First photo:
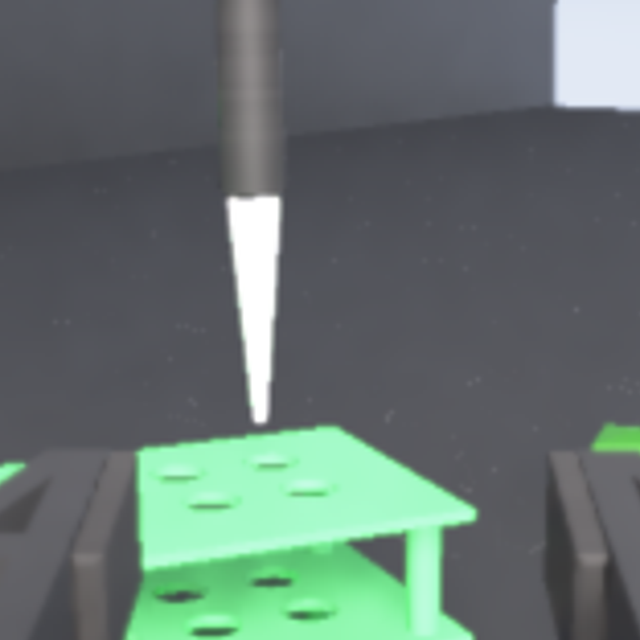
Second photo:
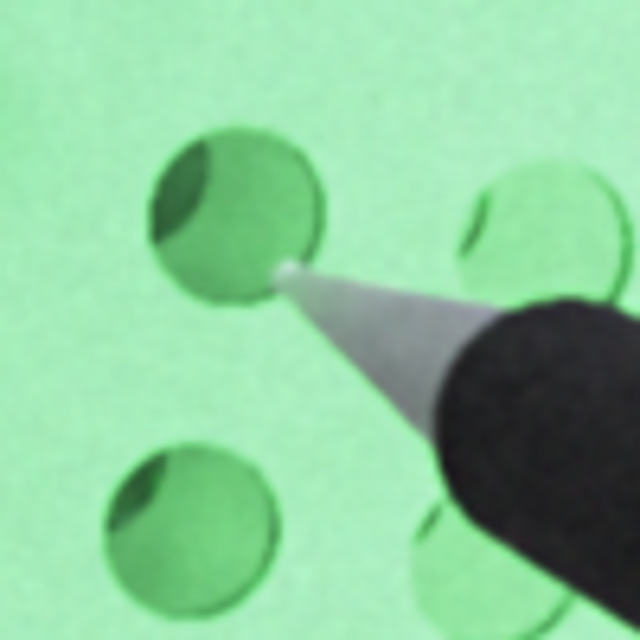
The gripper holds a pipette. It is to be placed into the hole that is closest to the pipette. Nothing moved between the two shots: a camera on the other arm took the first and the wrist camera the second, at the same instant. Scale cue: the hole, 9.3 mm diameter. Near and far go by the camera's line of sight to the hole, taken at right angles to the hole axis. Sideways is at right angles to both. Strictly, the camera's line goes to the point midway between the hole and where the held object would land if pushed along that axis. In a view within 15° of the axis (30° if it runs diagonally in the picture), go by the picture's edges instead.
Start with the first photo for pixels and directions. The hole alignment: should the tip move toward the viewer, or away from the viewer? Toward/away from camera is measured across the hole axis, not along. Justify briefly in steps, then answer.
The first photo: tip at (260, 419), hole at (271, 461)
The second photo: tip at (287, 280), hole at (236, 217)
Let g be the gap along the axis, d the offset away from the first photo's camera, and s the offset to the right in the first photo
s ≈ -1.7 mm
In the first photo it looks 7.0 mm out along the axis: 0.96 g + 0.28 d = 7.0
In the second photo it looks 3.4 mm out along the axis: 0.32 g - 0.94 d + 0.07 s = 3.4
Solving: g = 7.6 mm, d = -1.1 mm
Final answer: away
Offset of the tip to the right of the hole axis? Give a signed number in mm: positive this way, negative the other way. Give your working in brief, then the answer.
Tip at (260, 419), hole at (271, 461)
Gap along the axis ≈ 7.6 mm
Pushed straight in, it lands at (260, 464)
Its miss has a component of 10.4 px to the left
Scale that way ≈ 6.07 px/mm
Offset = 10.4 / 6.07 = 1.7 mm
Final answer: -1.7
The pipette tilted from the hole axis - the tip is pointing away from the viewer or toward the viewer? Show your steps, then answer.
If it were straight, the pipette would be seen about 75° from end-on
It's seen about 77° from end-on
Its tail end leans 77 - 75 = 2° away from the viewer, so its tip points toward the viewer
Final answer: toward
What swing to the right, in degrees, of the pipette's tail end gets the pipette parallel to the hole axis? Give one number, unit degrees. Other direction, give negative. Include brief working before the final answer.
Tip at (260, 419)
50 mm back along its center line: (250, 113)
If it were straight, that would be at (256, 113)
The difference has a component of 5.6 px to the left
At about 6.3 px/mm, that's 5.6 / 6.3 = 0.9 mm
Its tail end leans asin(0.9 / 50) = 1° that way, so its tip points to the right
Final answer: 1
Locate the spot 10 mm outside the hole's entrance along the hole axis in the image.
(270, 403)
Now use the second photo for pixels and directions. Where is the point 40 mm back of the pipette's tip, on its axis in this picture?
(586, 439)
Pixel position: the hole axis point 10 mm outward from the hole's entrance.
(300, 245)
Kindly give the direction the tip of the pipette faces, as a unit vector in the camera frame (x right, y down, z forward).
[-0.05, -0.12, 0.99]
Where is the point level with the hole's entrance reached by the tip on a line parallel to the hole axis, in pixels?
(240, 257)
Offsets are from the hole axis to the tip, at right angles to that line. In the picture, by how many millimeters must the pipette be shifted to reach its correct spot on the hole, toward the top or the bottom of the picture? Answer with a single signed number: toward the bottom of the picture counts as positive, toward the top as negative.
-1.8 mm
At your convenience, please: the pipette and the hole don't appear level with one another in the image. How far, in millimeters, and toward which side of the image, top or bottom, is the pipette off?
Toward the bottom, 1.8 mm
